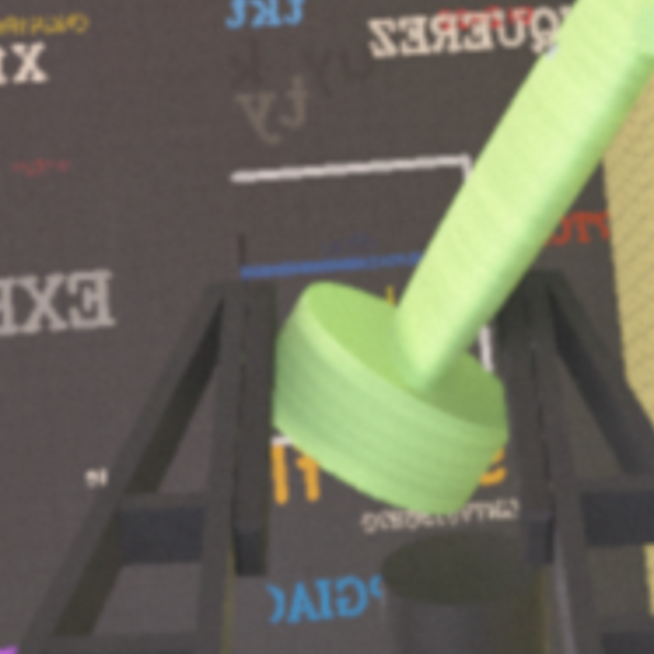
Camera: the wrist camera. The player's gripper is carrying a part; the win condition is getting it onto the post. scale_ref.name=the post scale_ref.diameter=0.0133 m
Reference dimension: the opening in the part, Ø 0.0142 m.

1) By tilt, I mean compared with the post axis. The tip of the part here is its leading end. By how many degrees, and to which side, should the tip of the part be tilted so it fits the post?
35° to the right
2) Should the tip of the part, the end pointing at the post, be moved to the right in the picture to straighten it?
Yes
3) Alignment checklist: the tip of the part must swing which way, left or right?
right
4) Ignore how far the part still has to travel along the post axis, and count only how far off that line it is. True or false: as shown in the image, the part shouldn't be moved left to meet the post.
True
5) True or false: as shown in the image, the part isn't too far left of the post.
False
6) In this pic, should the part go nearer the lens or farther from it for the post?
Nearer
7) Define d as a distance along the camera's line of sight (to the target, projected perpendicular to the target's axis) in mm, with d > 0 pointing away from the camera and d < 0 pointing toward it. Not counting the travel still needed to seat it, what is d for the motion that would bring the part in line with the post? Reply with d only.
-6.0
